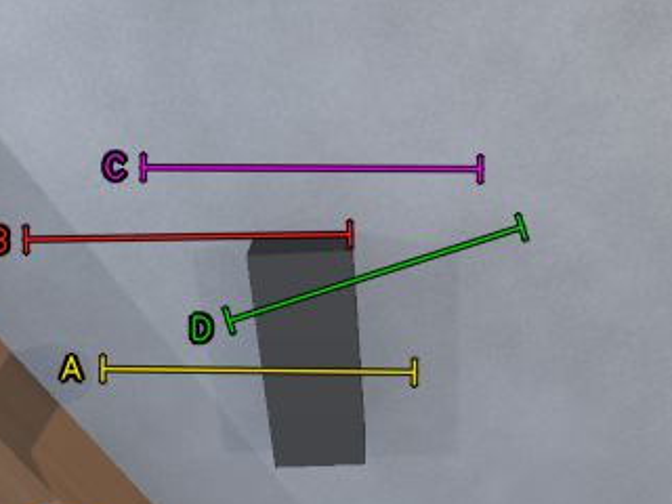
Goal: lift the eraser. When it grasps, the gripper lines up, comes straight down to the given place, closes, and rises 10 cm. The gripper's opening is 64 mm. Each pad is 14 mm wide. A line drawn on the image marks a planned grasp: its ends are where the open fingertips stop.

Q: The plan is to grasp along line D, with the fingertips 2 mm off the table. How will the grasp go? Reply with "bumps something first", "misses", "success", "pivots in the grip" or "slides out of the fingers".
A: success
